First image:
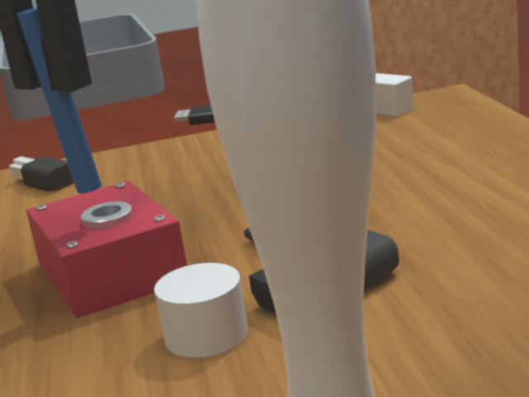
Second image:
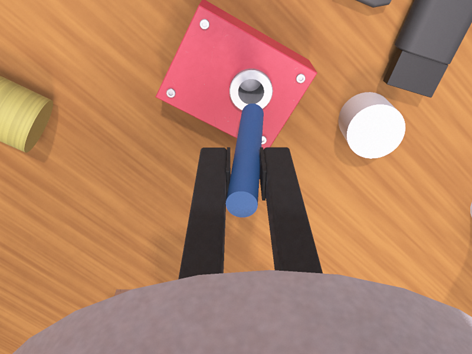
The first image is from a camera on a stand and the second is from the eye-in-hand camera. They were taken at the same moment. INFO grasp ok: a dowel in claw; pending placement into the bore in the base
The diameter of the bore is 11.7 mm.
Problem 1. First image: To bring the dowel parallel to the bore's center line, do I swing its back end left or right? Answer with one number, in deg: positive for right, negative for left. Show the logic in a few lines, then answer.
Tip at [89, 188]
50 mm back along its center line: [46, 59]
If it were straight, that would be at [60, 56]
The difference has a component of 14.5 px left
At about 2.9 px/mm, that's 14.5 / 2.9 = 5.0 mm
Its back end leans asin(5.0 / 50) = 6° that way, so its tip points right
So: 6
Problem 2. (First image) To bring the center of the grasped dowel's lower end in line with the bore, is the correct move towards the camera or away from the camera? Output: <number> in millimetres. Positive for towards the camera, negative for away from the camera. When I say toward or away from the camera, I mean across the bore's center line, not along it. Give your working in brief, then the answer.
The first image: tip at [89, 188], bore at [106, 210]
The second image: tip at [252, 113], bore at [251, 91]
Let g be the gap along the axis, d the offset away from the first image's camera, and s the offset to the right in the first image
s ≈ -4.3 mm
In the first image it looks 9.4 mm out along the axis: 0.94 g + 0.34 d = 9.4
In the second image it looks 9.2 mm out along the axis: 0.29 g - 0.71 d - 0.64 s = 9.2
Solving: g = 11.6 mm, d = -4.4 mm
So: -4.4
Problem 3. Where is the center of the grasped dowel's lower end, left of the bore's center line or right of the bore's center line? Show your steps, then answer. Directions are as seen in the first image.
Tip at [89, 188], bore at [106, 210]
Gap along the axis ≈ 11.6 mm
Pushed straight in, it lands at [95, 217]
Its miss has a component of 11.5 px left
Scale that way ≈ 2.68 px/mm
Offset = 11.5 / 2.68 = 4.3 mm
So: left
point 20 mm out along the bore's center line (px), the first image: [95, 161]
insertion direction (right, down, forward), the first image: [0.13, 0.92, 0.36]
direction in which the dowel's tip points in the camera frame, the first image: [0.23, 0.90, 0.36]
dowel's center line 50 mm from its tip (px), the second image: [245, 174]
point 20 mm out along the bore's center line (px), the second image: [252, 106]
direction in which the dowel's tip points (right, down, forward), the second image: [0.08, -0.52, 0.85]
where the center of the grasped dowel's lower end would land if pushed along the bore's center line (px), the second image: [251, 105]
